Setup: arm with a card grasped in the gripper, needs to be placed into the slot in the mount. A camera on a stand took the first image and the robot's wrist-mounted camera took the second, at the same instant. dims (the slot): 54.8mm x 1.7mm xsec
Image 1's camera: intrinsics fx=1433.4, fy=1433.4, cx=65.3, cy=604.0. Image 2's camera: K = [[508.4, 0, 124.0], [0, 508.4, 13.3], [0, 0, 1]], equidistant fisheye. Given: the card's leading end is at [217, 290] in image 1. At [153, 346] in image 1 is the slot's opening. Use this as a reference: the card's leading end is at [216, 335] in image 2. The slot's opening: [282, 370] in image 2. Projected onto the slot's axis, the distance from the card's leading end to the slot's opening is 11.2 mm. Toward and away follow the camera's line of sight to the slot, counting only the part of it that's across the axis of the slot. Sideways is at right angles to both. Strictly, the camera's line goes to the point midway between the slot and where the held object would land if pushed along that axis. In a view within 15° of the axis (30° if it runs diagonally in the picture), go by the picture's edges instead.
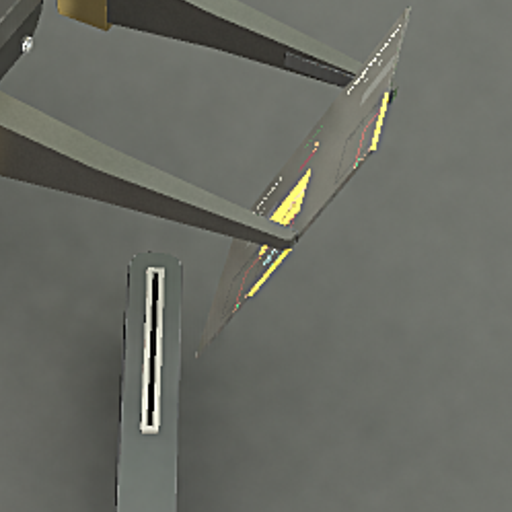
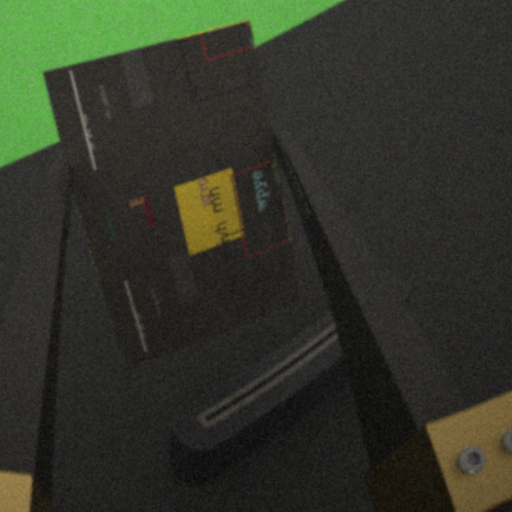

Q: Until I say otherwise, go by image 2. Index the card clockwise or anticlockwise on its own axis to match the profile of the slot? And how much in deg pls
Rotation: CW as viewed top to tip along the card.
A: 14 degrees anticlockwise
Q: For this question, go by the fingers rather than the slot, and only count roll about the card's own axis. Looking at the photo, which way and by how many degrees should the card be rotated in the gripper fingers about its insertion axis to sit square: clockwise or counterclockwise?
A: clockwise, 12°
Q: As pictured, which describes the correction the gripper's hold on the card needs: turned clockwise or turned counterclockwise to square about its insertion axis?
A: It needs to be turned clockwise.
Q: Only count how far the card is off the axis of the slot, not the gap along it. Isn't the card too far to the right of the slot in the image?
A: No
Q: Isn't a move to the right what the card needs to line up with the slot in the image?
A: Yes
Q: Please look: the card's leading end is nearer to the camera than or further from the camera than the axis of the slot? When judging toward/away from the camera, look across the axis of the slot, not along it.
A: Further
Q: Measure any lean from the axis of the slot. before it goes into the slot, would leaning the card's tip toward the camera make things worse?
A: yes
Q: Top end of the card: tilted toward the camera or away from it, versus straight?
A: Away
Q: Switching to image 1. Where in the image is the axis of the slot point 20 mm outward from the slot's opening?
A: [158, 301]
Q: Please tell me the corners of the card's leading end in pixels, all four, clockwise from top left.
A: [235, 228], [238, 230], [198, 355], [195, 354]
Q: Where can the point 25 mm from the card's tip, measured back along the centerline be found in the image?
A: [261, 235]
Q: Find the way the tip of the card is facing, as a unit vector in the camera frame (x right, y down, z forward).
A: [-0.39, 0.40, 0.83]
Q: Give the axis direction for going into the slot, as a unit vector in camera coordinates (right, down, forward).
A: [-0.01, 0.46, 0.89]
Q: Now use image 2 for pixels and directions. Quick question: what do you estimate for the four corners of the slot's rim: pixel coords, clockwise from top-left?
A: [206, 416], [341, 323], [345, 326], [209, 420]
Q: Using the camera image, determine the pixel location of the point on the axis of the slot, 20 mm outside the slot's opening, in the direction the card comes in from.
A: [294, 334]
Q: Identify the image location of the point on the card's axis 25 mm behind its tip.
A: [201, 265]
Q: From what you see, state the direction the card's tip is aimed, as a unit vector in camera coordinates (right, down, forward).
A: [0.23, 0.97, 0.00]
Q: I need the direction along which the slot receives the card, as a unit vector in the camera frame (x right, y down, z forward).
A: [0.05, 0.94, 0.34]
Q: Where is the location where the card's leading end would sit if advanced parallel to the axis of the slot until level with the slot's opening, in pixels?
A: [213, 354]
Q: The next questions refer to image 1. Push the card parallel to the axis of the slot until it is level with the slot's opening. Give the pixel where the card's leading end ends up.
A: [213, 315]
